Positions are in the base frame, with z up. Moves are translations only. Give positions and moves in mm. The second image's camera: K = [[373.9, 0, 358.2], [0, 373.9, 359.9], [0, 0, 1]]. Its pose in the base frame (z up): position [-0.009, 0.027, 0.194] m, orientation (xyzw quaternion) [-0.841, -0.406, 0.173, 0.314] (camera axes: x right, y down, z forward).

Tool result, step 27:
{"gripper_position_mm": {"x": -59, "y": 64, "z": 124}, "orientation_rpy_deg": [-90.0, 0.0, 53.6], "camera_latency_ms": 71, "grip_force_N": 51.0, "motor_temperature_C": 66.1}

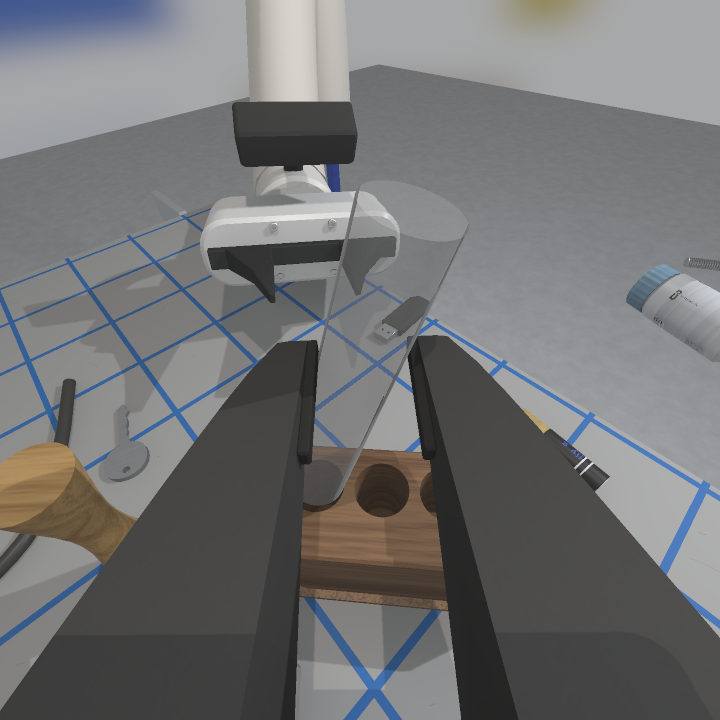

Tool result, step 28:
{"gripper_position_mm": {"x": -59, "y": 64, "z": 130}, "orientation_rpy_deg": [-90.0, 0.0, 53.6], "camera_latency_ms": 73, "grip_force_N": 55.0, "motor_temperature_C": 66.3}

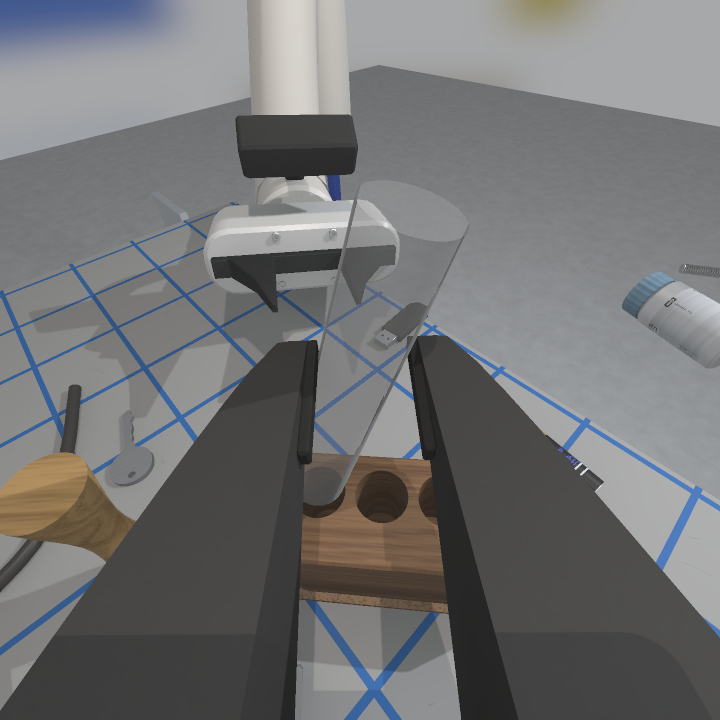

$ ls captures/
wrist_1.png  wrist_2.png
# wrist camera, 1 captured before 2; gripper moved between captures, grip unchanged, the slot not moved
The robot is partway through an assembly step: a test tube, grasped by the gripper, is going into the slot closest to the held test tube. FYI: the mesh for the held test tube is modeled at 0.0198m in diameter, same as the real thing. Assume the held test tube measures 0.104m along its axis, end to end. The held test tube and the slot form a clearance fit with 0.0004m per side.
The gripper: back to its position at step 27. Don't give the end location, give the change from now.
{"x": 0, "y": 0, "z": -6}
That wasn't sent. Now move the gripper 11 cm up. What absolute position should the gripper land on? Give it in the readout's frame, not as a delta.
{"x": -59, "y": 64, "z": 240}
